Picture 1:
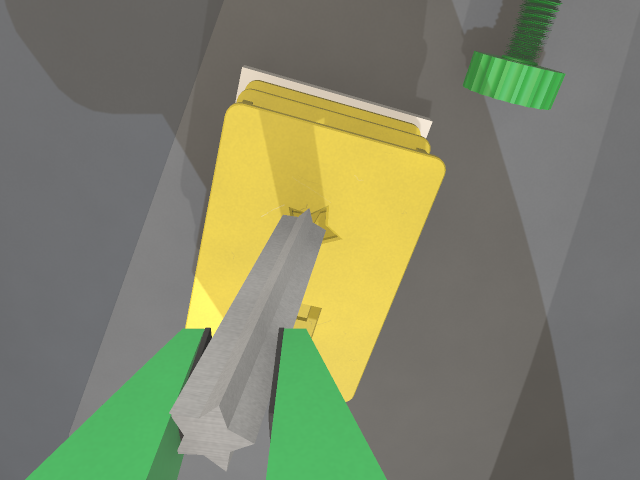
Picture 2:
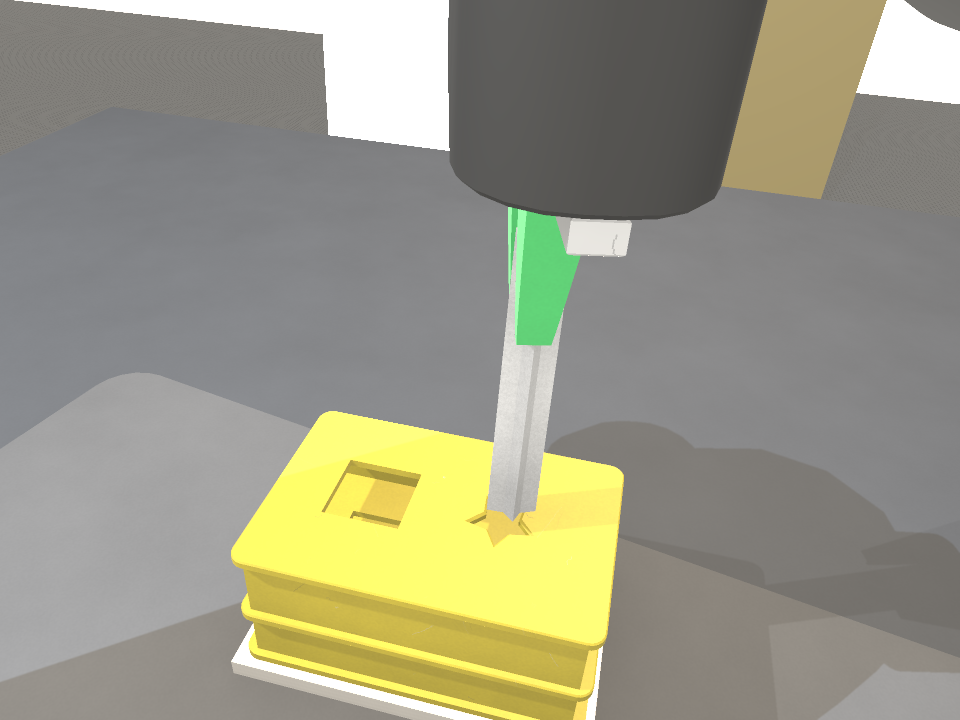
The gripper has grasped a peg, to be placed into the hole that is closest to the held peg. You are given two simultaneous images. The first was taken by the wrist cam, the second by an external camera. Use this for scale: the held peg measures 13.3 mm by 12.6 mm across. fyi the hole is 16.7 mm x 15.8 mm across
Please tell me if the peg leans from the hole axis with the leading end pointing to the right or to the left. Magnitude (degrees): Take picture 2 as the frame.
1 degree left

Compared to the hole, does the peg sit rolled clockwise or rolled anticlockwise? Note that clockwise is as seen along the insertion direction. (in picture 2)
anticlockwise

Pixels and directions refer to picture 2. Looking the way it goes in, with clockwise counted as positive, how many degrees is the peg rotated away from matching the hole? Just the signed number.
-15

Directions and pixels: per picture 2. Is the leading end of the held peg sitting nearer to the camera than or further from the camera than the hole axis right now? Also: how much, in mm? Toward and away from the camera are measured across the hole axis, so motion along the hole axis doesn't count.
2.6 mm further

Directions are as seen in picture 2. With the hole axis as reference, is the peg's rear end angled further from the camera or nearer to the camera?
further

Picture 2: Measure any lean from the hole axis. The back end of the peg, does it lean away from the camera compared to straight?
Yes
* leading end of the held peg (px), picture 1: [302, 228]
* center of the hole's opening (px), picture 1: [310, 231]
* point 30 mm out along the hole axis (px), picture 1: [308, 284]
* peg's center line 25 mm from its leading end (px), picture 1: [284, 269]
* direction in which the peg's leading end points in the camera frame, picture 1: [0.14, -0.42, 0.90]
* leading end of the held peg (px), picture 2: [510, 505]
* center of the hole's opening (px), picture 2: [501, 519]
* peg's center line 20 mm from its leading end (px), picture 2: [517, 443]
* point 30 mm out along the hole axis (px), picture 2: [510, 435]
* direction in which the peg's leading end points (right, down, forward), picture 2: [-0.08, 0.89, 0.44]
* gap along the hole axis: 3.3 mm
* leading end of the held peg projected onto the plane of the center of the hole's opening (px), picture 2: [509, 513]
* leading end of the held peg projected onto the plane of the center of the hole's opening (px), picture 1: [302, 224]
